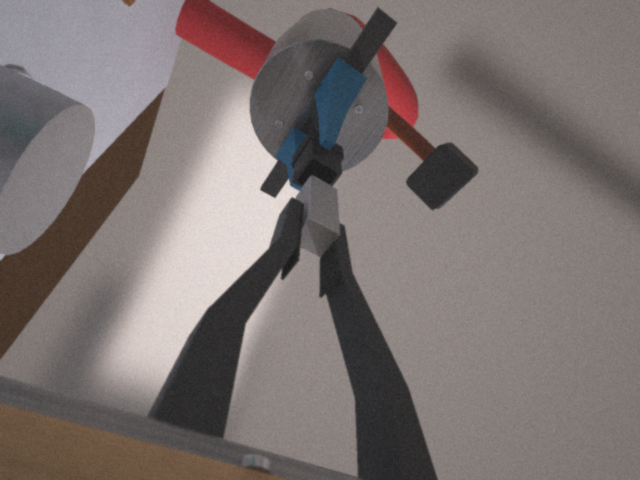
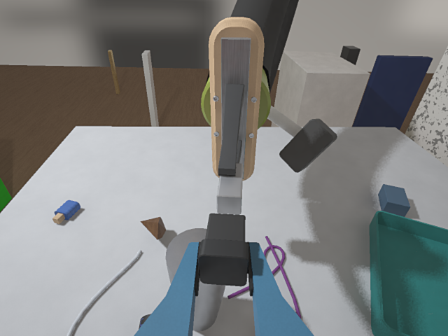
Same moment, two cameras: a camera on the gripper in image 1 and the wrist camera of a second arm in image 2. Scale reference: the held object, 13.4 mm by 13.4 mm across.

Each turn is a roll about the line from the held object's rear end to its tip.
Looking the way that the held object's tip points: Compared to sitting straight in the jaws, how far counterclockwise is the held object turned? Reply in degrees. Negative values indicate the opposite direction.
0
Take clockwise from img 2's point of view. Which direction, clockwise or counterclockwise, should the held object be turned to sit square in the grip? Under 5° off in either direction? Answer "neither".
neither
